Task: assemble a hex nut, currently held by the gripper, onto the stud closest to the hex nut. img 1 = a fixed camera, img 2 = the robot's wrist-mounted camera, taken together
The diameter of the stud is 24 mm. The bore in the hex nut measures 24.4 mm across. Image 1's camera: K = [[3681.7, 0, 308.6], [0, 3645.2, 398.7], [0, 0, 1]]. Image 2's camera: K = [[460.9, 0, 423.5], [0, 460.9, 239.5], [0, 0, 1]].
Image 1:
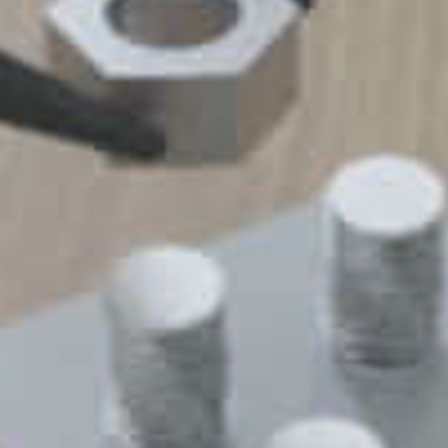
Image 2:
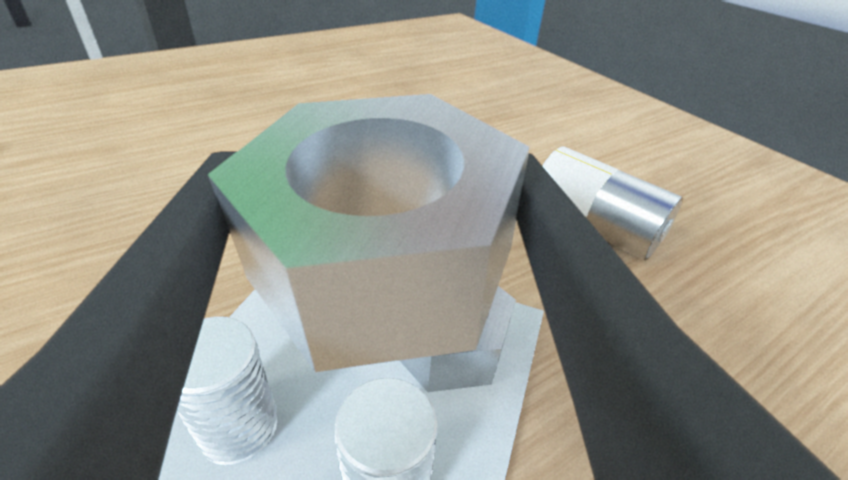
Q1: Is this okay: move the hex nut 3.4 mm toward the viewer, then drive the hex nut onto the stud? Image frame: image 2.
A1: No. Tilt the hex nut's back end 3° to the right, pivoting on its lower end. Then make that move, and guide it straight on.
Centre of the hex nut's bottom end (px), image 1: [175, 104]
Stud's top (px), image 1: [164, 285]
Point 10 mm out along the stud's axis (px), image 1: [163, 246]
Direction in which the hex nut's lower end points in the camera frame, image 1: [0.00, 0.76, 0.65]
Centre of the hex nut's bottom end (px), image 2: [383, 263]
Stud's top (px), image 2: [386, 420]
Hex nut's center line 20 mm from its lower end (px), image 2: [375, 162]
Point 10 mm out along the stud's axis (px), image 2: [386, 396]
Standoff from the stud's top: 45.5 mm
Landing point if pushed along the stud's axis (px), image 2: [384, 406]
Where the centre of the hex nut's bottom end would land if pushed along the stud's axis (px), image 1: [180, 291]

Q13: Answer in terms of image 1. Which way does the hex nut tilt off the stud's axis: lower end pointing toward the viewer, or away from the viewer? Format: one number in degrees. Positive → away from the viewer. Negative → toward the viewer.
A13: -4

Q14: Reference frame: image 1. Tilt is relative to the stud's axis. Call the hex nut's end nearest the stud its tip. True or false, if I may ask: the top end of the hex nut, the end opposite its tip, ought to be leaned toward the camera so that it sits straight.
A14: True
